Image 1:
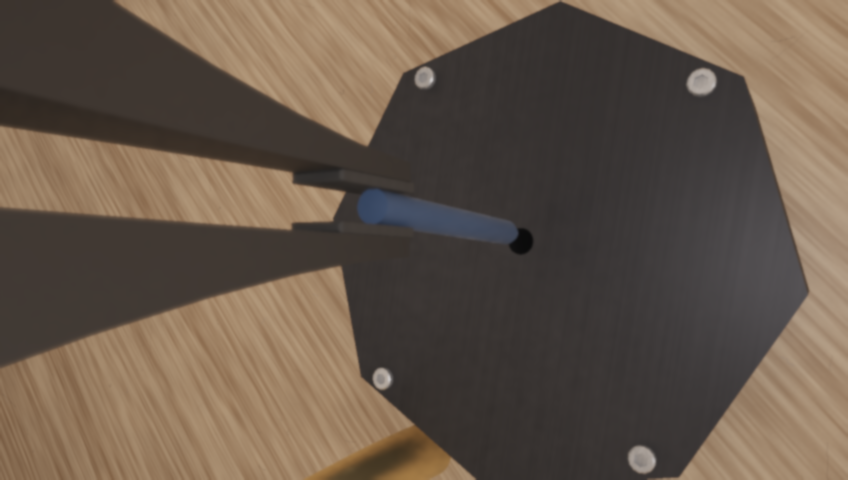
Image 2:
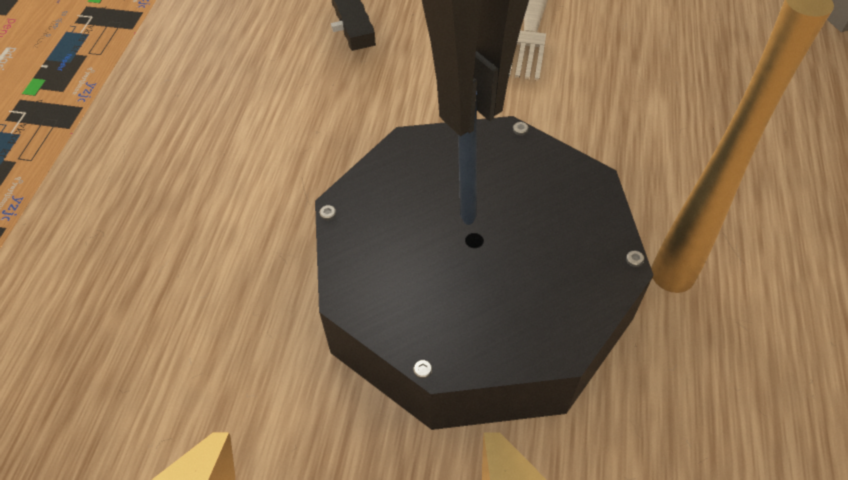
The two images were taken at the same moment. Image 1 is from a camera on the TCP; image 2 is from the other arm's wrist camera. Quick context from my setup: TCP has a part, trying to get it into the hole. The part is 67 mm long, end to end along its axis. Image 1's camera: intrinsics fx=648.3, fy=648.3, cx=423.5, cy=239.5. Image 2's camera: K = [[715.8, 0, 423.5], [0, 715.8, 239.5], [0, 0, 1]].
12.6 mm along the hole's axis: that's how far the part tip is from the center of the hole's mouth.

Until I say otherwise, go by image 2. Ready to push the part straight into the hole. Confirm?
No. Swing the part's rear end 3 degrees right, pivoting on its leading end. Shift the part 2.8 mm right and 0.6 mm toward the camera. Then guide it straight in.
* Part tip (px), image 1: (510, 233)
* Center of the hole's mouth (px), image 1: (520, 241)
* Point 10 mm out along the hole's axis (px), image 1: (506, 240)
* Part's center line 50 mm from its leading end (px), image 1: (419, 215)
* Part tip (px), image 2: (468, 220)
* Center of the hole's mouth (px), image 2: (474, 240)
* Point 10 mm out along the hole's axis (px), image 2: (475, 226)
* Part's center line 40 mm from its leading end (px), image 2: (467, 150)
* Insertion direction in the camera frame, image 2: [0.02, 0.57, 0.82]
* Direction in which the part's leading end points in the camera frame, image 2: [0.06, 0.58, 0.81]
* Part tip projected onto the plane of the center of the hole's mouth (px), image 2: (467, 239)
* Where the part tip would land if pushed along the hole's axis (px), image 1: (528, 235)
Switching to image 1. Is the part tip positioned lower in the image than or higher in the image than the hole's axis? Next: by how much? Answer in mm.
Higher, 1.9 mm
